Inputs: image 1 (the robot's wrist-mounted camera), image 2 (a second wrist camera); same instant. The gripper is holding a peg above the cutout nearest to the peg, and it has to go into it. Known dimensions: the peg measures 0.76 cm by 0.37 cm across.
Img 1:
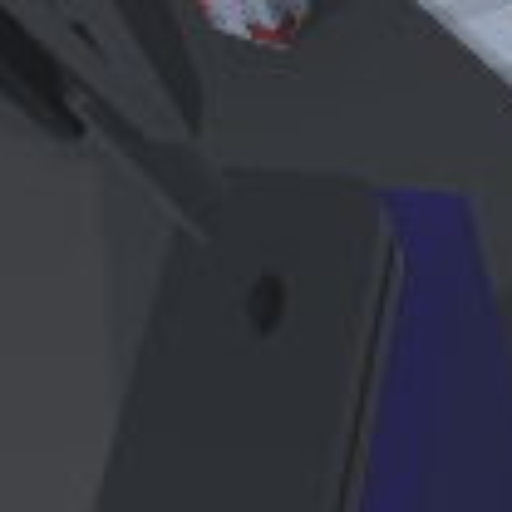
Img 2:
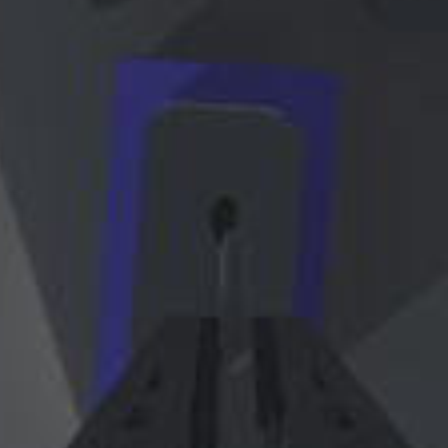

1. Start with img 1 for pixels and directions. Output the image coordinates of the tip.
(212, 209)

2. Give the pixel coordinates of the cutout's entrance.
(266, 303)

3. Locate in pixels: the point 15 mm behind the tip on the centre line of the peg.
(164, 156)

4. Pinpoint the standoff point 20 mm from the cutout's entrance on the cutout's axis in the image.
(222, 237)

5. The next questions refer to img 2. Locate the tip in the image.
(234, 254)

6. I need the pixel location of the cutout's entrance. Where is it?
(224, 223)

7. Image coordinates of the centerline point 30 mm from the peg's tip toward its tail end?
(235, 325)

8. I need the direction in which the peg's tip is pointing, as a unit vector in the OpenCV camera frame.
[0.00, -0.13, 0.99]

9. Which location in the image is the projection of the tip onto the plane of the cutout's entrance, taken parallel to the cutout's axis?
(229, 223)

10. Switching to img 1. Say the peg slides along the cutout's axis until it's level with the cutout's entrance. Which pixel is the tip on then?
(273, 304)

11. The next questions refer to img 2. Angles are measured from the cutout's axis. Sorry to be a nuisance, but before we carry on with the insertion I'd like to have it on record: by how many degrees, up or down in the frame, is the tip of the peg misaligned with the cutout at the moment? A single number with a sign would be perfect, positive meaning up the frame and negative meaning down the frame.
+5°

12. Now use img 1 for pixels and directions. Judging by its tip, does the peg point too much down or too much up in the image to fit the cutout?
up

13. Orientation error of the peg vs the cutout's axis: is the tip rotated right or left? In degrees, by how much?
Right, 1°
